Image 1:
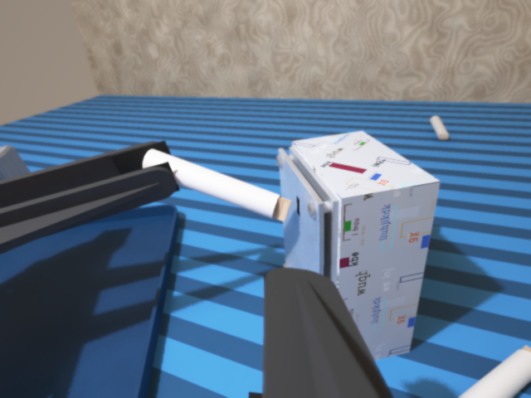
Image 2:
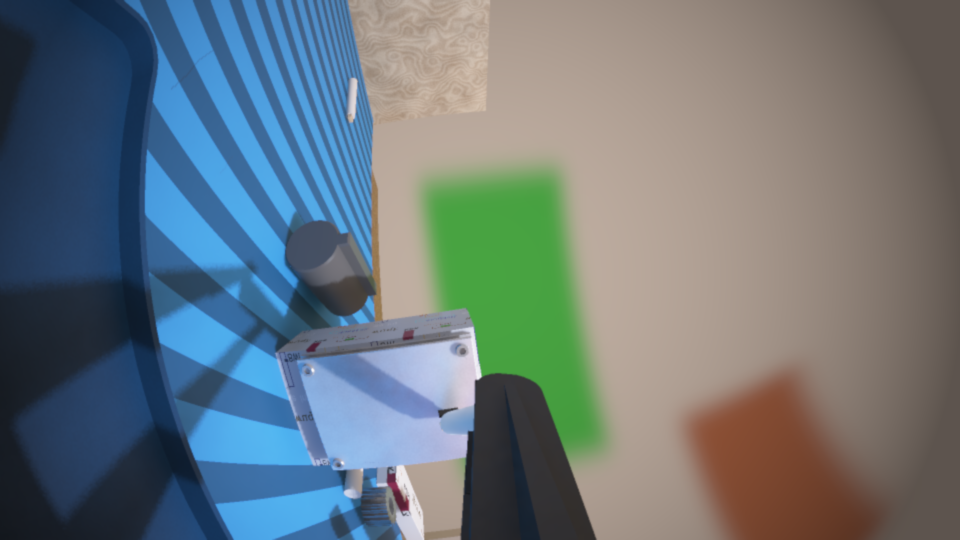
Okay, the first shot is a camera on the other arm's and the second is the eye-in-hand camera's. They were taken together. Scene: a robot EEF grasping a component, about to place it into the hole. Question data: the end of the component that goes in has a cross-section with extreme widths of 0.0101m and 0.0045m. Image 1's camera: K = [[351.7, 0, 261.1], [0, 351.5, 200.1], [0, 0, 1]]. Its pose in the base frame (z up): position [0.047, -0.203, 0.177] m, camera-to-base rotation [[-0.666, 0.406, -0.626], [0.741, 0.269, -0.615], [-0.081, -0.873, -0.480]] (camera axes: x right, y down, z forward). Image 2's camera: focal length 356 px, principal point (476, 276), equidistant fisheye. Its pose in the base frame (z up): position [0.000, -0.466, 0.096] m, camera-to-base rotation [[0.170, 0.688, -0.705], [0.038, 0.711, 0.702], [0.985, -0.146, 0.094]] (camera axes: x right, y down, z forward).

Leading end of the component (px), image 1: (288, 211)
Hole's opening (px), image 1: (298, 206)
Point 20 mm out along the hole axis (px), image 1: (259, 212)
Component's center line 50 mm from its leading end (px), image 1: (197, 178)
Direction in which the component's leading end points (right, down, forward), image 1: [0.93, 0.34, -0.17]
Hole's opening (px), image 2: (448, 412)
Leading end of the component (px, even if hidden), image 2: (449, 423)
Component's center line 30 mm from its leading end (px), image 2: (466, 421)
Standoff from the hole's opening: 6.1 mm
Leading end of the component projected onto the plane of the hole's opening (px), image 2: (449, 417)
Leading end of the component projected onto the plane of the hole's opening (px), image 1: (299, 209)
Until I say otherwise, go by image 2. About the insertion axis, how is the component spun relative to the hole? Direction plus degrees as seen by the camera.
CCW 8°
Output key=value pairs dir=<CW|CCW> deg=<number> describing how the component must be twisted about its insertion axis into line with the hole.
dir=CW deg=8
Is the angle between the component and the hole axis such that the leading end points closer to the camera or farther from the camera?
Farther
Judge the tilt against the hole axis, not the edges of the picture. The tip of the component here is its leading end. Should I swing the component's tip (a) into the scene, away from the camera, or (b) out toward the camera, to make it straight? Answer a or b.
b
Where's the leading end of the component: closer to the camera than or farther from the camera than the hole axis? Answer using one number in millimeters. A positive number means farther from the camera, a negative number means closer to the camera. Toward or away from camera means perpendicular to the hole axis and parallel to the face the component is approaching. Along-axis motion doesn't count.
2.8
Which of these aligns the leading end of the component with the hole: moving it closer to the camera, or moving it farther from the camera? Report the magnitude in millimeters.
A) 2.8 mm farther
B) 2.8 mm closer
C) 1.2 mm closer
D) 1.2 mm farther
B
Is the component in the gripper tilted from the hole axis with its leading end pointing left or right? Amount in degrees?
Left, 14°
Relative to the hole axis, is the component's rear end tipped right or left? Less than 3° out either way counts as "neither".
Right
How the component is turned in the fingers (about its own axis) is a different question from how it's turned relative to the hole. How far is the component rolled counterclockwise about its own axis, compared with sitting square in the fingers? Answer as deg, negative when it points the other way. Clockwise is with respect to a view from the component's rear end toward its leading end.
18
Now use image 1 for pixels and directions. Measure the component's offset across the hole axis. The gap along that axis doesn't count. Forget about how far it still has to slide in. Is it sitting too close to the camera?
Yes
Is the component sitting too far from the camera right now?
No
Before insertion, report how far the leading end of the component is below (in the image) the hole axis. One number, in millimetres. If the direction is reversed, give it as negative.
1.7
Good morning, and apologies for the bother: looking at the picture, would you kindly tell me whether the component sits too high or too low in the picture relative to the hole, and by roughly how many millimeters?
Too low, by 1.7 mm
